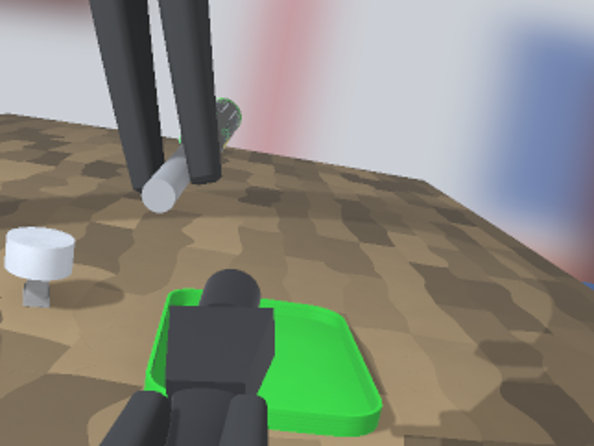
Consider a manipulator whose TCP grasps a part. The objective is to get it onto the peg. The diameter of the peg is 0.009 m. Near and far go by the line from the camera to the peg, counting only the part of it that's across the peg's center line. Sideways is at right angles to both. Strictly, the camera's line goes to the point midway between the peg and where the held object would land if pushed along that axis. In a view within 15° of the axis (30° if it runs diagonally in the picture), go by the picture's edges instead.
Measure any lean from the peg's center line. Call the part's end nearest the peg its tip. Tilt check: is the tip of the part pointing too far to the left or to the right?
left
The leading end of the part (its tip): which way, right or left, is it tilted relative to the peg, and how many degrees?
Left, 2°
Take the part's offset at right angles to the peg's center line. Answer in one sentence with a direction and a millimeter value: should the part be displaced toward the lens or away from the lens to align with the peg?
It should be displaced 14.2 mm toward the lens.
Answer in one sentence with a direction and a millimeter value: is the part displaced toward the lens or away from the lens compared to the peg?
It is displaced 14.2 mm away from the lens.
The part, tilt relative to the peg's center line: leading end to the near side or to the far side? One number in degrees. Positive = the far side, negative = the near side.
-1
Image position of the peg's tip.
(158, 196)
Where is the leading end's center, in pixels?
(232, 294)
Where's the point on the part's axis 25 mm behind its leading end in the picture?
(219, 344)
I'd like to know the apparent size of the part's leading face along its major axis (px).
57
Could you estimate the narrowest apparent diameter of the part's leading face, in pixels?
50
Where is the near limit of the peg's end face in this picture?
(165, 181)
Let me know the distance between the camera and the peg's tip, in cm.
18.1 cm
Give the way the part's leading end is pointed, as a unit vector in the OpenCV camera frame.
[0.00, -0.38, 0.93]
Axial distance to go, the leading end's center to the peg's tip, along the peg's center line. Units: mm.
2.0 mm
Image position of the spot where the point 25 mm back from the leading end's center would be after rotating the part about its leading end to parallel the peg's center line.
(217, 340)
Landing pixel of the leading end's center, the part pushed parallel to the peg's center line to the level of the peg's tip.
(233, 291)
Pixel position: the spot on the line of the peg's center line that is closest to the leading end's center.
(156, 198)
